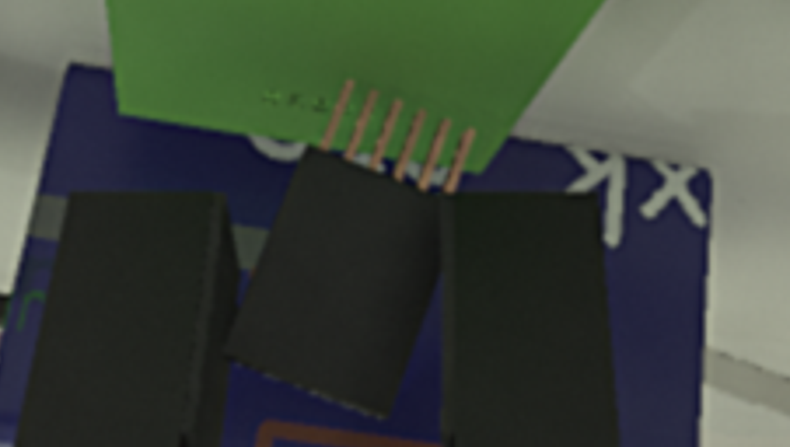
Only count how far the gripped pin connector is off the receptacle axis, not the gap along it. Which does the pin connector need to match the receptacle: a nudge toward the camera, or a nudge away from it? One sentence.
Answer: It needs a nudge away from the camera.
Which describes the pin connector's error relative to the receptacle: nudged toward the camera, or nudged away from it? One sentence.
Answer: It's nudged toward the camera.
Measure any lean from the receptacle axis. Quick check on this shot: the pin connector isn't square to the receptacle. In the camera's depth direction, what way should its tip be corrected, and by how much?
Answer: Away from the camera, 5°
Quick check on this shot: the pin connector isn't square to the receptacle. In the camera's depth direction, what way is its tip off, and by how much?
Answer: Toward the camera, 5°
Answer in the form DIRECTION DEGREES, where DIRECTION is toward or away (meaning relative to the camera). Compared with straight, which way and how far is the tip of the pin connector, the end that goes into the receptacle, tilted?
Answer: toward 5
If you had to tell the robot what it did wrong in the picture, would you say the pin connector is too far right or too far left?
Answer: I'd say it's too far right.
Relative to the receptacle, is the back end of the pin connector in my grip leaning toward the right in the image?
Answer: No
